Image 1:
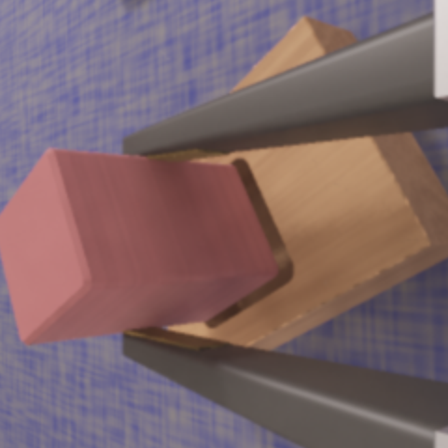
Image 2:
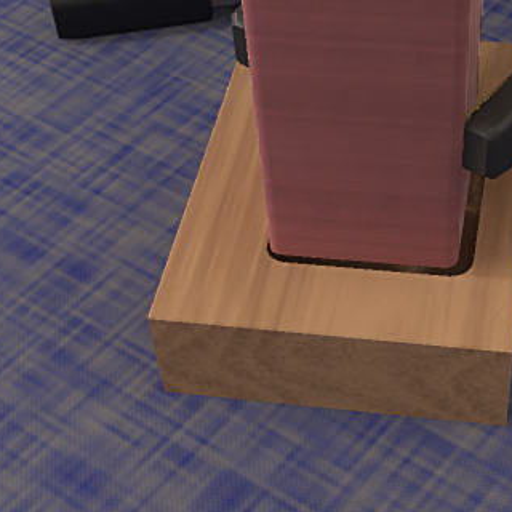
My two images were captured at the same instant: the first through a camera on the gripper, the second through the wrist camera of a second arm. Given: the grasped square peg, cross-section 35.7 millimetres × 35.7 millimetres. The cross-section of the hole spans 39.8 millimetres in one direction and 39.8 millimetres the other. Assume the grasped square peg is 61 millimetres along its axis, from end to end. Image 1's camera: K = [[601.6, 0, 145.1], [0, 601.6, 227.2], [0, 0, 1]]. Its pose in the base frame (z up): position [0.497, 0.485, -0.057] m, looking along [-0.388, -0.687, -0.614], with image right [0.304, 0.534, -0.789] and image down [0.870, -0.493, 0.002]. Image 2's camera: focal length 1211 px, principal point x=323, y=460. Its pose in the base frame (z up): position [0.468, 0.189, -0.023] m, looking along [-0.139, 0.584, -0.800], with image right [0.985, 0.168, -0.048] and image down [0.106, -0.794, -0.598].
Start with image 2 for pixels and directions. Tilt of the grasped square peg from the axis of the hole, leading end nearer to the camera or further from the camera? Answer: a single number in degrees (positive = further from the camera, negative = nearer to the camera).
0
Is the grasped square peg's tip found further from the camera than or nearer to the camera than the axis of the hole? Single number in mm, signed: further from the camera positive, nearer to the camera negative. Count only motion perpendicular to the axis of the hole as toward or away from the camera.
-1.4
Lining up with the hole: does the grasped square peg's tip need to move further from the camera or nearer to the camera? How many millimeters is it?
further, 1.4 mm
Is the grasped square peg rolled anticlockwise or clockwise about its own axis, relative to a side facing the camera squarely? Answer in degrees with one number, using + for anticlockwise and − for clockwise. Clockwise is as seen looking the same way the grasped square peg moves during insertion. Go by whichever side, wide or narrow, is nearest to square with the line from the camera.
-9
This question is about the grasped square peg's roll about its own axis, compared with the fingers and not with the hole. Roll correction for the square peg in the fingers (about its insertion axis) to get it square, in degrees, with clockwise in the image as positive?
30°
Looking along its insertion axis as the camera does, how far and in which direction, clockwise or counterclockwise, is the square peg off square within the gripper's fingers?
It's 30° counterclockwise off square in the fingers.
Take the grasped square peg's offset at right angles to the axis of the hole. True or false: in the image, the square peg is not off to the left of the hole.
False
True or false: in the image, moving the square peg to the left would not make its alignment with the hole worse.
False
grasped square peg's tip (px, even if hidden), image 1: x=219, y=245
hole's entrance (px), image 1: x=224, y=245
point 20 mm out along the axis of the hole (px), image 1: x=173, y=246
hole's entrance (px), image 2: x=380, y=198
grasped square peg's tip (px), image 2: x=375, y=202
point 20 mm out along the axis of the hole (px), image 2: x=379, y=115
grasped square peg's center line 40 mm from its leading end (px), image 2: x=371, y=21
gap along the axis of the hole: 0.5 mm
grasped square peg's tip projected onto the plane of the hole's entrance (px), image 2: x=375, y=203
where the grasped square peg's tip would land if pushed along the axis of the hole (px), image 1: x=220, y=245
